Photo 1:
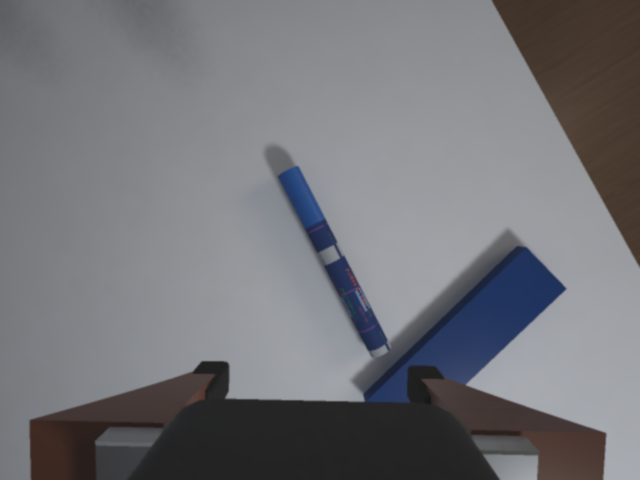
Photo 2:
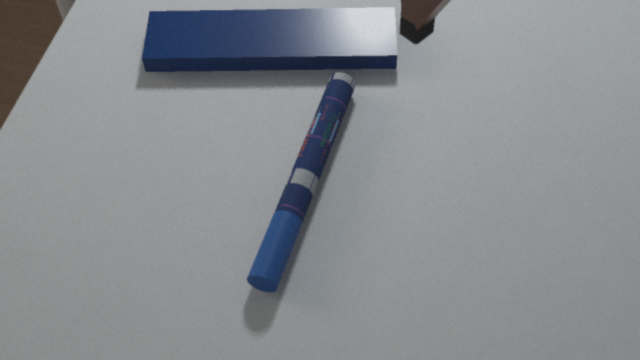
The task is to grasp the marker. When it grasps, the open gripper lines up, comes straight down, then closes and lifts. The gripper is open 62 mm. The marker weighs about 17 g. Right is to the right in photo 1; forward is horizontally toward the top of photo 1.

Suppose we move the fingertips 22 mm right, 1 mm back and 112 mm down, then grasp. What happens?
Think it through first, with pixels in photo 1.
Open fingertips: (305, 305) and (399, 307)
Their height above the table: 21 mm
Way in: clear.
Between the pads: nothing. They close 5 mm short of it.
Answer: The fingers miss it, and close on air.
